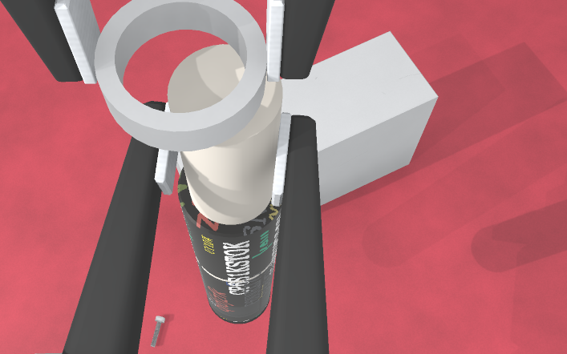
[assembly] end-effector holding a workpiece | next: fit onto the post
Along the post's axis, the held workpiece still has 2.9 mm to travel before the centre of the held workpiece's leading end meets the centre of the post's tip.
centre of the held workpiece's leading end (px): [184, 80]
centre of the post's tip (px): [225, 91]
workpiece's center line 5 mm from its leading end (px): [182, 62]
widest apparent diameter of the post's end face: 115 px
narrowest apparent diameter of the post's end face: 98 px
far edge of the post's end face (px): [218, 44]
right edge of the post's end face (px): [282, 85]
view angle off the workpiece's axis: 35°
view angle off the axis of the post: 34°
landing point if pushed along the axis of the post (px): [186, 90]

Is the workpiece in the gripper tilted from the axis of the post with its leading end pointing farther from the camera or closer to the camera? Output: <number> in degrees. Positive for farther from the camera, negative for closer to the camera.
1

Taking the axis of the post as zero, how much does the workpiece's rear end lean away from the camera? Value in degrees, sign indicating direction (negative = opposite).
-1

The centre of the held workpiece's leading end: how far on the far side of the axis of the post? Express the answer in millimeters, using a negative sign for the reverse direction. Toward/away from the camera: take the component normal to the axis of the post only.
1.2

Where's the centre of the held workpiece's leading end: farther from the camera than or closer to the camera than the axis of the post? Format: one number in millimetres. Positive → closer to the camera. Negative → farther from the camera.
-1.2

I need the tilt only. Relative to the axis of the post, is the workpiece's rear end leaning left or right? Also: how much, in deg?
right, 1°
